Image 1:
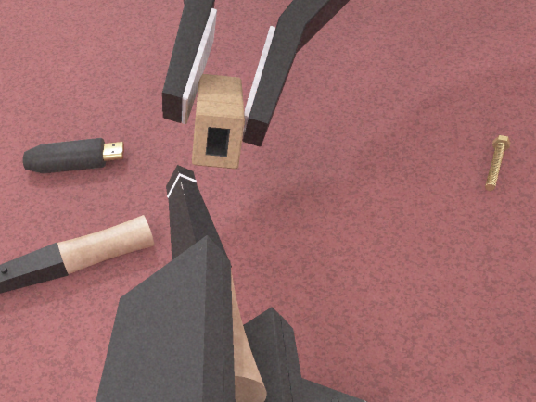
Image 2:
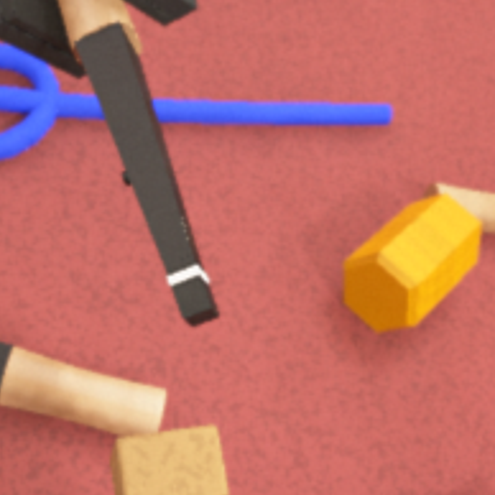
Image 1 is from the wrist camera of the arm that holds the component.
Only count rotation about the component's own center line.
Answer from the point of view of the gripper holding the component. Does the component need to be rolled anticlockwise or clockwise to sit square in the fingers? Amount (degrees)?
Clockwise, 24°
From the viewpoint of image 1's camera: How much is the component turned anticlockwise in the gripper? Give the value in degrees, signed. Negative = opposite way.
+24
